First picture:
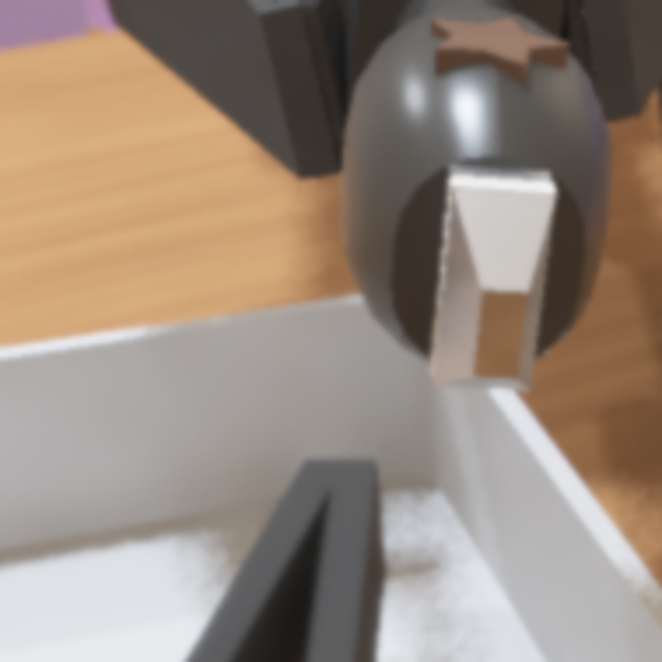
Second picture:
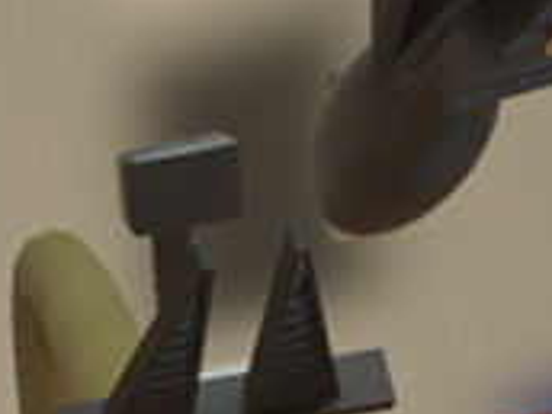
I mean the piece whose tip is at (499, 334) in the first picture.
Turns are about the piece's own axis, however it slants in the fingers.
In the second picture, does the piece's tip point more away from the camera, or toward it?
Away
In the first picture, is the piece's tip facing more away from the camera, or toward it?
Toward
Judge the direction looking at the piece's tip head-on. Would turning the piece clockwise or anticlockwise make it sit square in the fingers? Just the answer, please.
Anticlockwise
